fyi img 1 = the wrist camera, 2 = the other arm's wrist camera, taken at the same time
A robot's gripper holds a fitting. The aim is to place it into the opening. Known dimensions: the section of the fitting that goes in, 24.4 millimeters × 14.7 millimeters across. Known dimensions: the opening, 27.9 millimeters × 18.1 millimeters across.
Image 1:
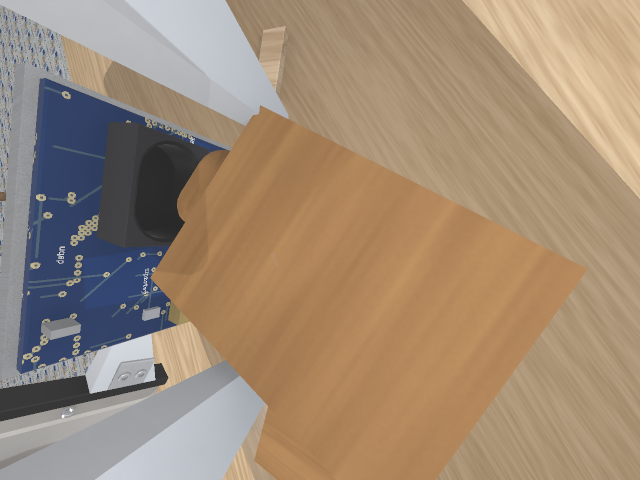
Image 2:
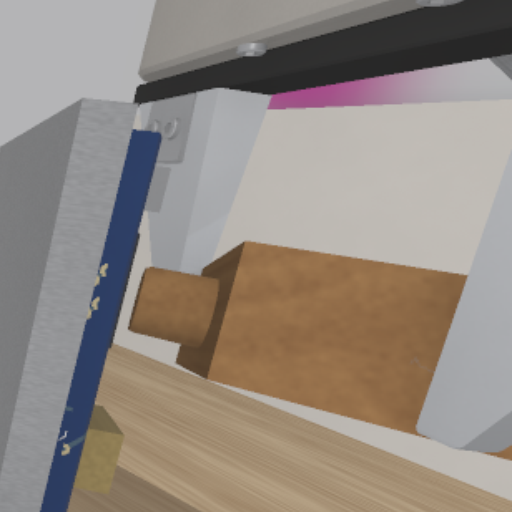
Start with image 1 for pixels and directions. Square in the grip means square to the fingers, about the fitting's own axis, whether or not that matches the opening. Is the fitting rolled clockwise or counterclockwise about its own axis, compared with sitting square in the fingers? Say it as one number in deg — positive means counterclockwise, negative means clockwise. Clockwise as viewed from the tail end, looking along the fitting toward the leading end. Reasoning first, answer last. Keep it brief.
Across its leading end, its midline runs from (188, 219) to (229, 153)
Square in the fingers, that would run from (194, 220) to (223, 150)
So it's rolled about 12° clockwise
Final answer: -12
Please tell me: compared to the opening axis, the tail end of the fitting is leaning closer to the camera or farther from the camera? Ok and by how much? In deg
Farther, 1°
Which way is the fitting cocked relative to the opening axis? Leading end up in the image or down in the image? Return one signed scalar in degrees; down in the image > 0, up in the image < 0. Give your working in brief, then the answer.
Leading end at (208, 186)
50 mm back along its center line: (344, 287)
If it were straight, that would be at (372, 214)
The difference has a component of 77.8 px down in the image
At about 4.55 px/mm, that's 77.8 / 4.55 = 17.1 mm
Its tail end leans asin(17.1 / 50) = 20° that way, so its leading end points up in the image
Final answer: -20
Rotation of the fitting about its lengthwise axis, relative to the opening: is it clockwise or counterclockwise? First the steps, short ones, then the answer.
Across its leading end, its midline runs from (188, 219) to (229, 153)
Matched to the opening, that would run from (194, 220) to (223, 150)
So it's rolled about 12° clockwise
Final answer: Clockwise
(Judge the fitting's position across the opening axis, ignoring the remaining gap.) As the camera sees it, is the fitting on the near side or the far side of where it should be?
the far side
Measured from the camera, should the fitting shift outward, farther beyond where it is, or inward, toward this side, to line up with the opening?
Inward
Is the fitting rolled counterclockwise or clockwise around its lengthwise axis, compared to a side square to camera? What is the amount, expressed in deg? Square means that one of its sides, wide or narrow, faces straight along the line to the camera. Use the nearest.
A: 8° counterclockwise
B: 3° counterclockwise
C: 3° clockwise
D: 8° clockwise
A
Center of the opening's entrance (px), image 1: (171, 193)
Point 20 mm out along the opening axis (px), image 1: (219, 203)
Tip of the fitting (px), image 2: (136, 299)
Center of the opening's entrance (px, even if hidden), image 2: (99, 277)
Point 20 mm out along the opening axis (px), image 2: (197, 292)
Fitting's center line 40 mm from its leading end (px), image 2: (372, 350)
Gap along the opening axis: 10.0 mm
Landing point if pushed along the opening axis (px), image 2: (90, 292)
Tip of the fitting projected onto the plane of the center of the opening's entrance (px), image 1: (186, 182)
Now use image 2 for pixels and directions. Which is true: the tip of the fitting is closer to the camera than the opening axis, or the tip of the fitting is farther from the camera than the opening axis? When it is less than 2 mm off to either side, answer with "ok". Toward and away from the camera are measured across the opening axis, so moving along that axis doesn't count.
Farther
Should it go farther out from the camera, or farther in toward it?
Farther in toward the camera, 4.5 mm.
